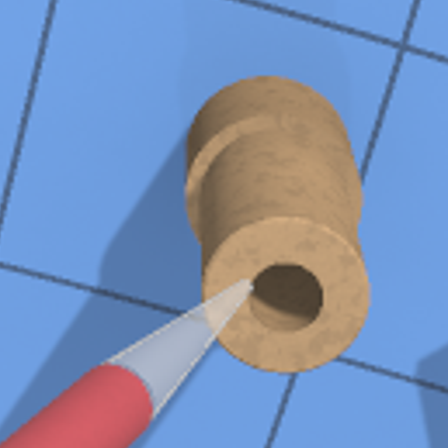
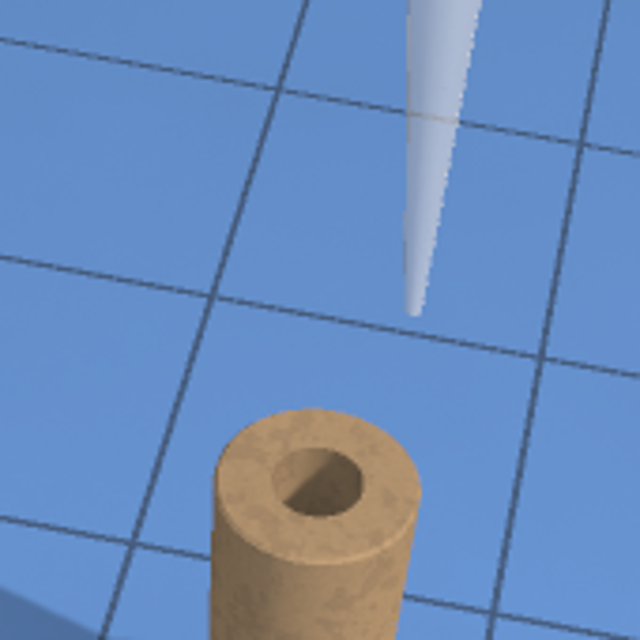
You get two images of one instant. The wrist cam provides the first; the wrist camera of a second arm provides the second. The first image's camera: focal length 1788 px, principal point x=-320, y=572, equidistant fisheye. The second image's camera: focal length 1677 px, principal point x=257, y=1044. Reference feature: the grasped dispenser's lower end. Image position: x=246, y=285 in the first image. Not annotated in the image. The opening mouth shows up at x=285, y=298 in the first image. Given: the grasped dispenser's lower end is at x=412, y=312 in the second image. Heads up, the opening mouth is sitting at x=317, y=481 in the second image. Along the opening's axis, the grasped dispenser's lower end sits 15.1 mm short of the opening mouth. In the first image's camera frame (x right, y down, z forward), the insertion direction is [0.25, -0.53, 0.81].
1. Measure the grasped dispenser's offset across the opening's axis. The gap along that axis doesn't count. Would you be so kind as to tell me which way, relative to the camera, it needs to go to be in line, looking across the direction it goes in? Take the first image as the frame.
Away from the camera
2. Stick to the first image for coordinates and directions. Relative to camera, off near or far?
Near
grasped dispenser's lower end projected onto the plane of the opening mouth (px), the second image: x=392, y=441
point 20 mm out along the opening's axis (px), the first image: x=293, y=370
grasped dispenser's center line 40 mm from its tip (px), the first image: x=85, y=428
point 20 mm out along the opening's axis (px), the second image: x=336, y=308
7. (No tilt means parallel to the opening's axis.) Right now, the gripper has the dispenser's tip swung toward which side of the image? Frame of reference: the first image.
Right
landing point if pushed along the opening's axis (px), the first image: x=242, y=235
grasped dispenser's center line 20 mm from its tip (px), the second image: x=438, y=59
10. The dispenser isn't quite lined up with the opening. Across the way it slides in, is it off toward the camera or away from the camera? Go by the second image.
away
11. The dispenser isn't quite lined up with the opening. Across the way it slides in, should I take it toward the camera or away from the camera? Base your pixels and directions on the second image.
toward
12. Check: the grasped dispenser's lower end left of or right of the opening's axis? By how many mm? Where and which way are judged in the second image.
right, 6.7 mm
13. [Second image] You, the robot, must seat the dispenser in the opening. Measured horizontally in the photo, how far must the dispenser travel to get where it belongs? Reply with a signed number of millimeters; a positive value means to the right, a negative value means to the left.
-6.7 mm
